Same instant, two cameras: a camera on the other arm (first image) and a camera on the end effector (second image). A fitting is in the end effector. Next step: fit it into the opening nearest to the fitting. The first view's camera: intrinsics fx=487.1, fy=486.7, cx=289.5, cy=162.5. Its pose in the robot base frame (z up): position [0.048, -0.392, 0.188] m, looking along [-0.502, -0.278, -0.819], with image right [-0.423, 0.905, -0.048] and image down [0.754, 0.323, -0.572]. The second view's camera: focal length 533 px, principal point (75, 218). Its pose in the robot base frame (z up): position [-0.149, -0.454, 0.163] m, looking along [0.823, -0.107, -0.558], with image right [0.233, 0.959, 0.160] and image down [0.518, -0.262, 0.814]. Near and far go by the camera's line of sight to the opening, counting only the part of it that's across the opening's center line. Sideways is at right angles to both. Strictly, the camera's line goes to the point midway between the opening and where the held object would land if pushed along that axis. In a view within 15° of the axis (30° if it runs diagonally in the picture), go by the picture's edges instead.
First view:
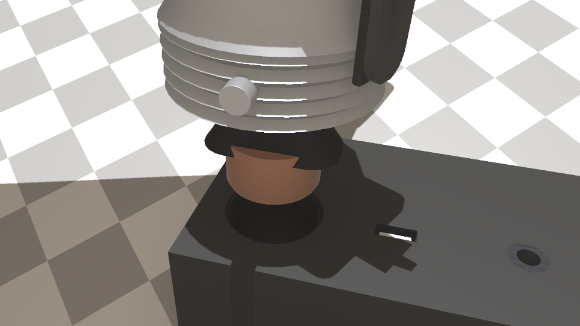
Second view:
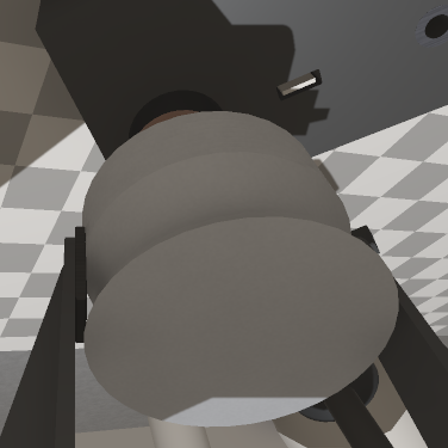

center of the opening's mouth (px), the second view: (177, 136)
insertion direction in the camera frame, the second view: [0.00, -0.60, 0.80]
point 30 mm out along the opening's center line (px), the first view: (277, 127)
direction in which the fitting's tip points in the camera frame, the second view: [0.00, -0.60, 0.80]
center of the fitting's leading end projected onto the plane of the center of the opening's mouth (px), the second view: (172, 134)
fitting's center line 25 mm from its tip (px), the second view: (193, 200)
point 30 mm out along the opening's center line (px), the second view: (194, 189)
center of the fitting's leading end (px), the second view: (178, 152)
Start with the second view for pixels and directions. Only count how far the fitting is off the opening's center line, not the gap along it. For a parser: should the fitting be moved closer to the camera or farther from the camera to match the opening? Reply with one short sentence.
It should be moved farther from the camera.
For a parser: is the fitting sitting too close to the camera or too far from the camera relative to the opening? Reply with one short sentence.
It is too close to the camera.
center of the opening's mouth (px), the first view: (274, 209)
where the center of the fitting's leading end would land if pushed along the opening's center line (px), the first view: (272, 205)
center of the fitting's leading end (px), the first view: (273, 176)
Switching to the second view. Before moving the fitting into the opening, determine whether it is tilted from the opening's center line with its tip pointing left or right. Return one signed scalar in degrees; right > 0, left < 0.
0
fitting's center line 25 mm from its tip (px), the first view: (275, 103)
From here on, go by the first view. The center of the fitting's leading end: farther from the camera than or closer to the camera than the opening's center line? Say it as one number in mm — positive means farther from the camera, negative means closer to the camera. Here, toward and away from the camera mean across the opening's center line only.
2
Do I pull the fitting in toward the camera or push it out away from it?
Pull it in toward the camera, 2 mm.
